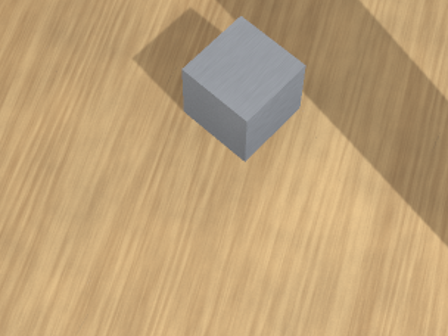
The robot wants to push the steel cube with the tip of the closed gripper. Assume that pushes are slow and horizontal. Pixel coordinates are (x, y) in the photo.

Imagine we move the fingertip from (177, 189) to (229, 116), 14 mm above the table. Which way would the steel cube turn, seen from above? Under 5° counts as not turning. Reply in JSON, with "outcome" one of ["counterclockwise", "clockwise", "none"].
{"outcome": "none"}
